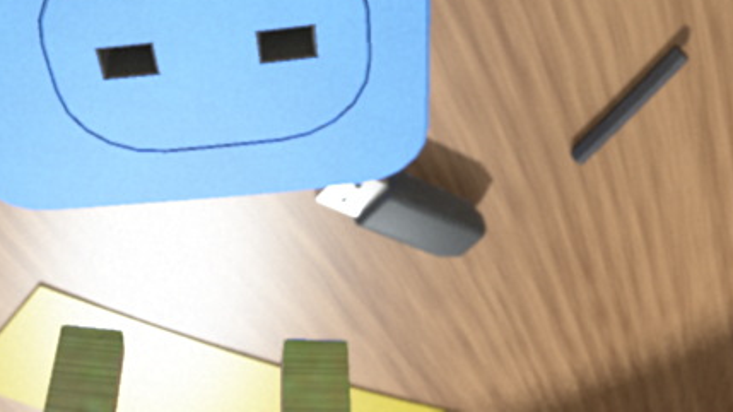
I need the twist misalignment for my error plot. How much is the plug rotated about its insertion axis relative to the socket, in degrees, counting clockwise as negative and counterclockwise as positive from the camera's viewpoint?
-9°
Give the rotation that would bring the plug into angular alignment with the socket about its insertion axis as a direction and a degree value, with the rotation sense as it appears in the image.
anticlockwise 9 deg
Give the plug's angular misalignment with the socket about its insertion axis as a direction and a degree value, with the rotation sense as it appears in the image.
clockwise 9 deg
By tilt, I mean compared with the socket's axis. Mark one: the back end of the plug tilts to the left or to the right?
left
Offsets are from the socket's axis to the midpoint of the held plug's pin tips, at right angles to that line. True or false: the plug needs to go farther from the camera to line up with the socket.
False
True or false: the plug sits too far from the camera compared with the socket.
True
